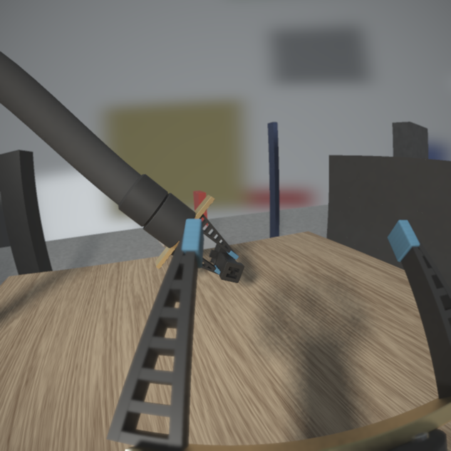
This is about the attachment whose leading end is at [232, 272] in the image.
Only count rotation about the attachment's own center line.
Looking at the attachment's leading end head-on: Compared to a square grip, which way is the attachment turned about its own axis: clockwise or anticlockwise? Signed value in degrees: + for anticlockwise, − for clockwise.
20.8
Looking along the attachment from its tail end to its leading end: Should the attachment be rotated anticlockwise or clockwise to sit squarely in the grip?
Anticlockwise
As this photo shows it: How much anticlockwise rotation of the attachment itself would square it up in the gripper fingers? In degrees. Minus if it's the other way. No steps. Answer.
-20.8
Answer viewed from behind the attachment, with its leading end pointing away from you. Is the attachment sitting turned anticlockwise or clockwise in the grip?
Clockwise
